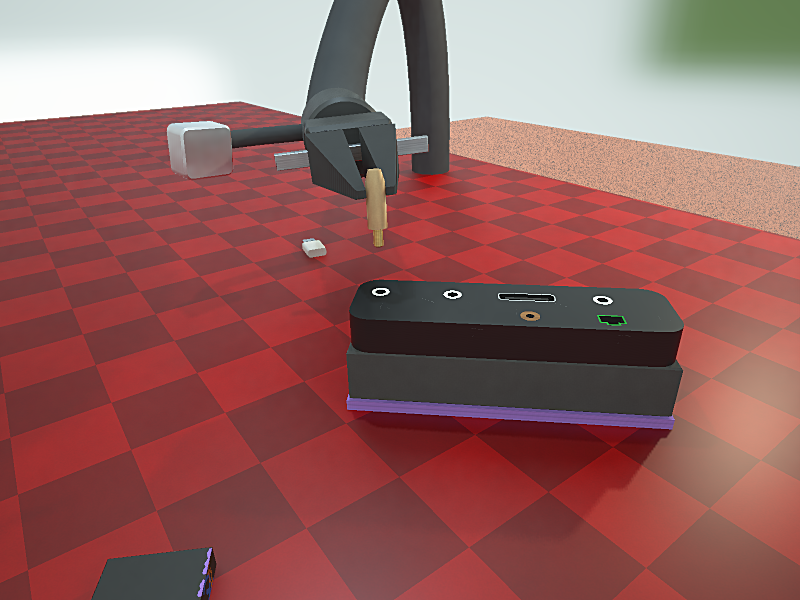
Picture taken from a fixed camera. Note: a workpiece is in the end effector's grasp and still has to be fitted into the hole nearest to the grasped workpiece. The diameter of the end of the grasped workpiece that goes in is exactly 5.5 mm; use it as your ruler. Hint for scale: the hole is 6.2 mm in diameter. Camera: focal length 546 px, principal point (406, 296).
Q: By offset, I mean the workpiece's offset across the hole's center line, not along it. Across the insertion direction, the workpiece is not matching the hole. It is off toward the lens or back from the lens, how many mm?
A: Back from the lens, 2.4 mm.

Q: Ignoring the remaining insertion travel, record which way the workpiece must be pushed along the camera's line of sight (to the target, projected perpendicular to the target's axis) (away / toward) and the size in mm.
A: Toward, 2.4 mm

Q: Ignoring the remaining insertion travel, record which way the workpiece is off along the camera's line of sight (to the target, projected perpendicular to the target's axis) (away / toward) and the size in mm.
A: Away, 2.4 mm

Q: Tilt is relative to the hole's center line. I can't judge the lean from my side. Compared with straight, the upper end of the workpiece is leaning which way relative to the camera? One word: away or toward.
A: away

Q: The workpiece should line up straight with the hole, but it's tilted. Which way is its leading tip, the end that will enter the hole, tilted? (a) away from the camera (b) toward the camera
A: b

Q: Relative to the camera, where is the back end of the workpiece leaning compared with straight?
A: Away from the camera
